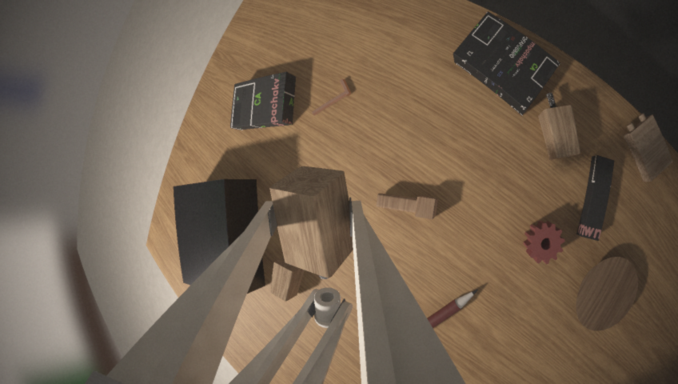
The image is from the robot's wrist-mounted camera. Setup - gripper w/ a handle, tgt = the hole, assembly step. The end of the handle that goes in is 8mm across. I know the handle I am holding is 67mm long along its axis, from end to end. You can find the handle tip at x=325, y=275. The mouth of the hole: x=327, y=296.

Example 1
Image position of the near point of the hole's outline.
x=327, y=301

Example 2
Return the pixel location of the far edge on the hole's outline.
x=326, y=291

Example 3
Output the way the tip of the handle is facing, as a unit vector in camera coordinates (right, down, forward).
[0.11, 0.88, 0.46]

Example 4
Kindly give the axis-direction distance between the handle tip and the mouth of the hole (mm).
25.8 mm

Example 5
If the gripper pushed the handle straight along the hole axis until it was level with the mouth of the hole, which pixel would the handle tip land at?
x=327, y=300

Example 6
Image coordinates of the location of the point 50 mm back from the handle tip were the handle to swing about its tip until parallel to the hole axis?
x=321, y=208

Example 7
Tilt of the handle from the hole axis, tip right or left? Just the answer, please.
Right

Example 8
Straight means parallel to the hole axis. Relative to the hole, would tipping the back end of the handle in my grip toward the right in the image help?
Yes

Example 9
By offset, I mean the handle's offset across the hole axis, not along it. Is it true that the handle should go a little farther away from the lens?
Yes

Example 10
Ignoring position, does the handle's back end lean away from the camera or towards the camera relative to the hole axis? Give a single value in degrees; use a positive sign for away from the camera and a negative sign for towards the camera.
1
